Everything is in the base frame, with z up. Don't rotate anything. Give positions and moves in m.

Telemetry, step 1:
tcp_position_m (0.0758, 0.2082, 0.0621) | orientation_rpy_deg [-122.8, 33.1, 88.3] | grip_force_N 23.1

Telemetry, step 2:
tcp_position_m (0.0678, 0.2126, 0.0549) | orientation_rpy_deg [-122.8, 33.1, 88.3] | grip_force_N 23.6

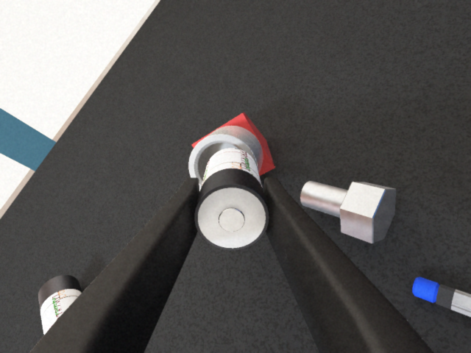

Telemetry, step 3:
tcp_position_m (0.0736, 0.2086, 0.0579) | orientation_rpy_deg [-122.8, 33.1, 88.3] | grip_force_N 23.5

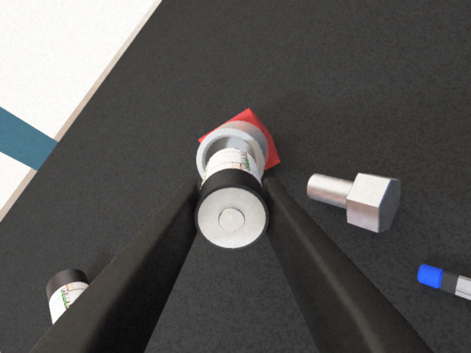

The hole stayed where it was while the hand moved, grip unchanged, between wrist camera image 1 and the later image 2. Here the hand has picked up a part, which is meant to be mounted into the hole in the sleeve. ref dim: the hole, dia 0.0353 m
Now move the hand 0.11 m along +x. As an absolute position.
(0.1836, 0.2086, 0.0579)
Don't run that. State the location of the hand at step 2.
(0.0678, 0.2126, 0.0549)
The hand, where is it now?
(0.0736, 0.2086, 0.0579)
